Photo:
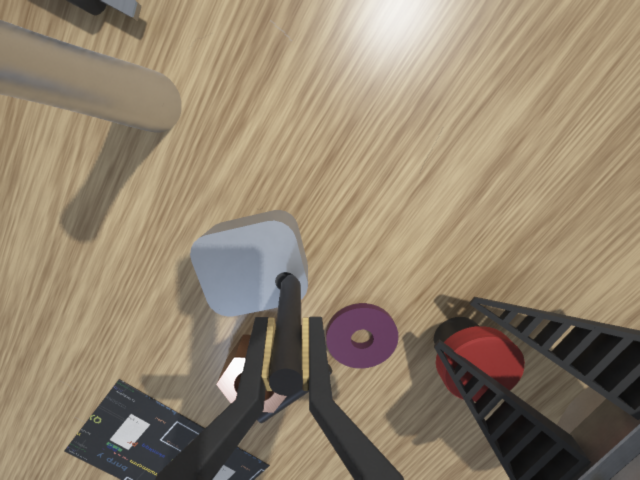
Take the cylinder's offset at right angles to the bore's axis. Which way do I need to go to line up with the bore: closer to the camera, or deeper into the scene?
Deeper into the scene.

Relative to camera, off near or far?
Near

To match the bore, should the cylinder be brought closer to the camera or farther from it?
Farther

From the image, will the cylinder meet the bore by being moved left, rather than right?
Yes

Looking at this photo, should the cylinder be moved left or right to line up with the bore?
It should be moved left.

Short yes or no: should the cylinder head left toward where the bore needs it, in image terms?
Yes

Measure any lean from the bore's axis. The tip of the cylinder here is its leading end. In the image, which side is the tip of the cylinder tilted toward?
Left

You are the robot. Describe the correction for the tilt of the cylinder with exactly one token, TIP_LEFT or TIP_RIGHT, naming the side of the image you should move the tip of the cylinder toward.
TIP_RIGHT
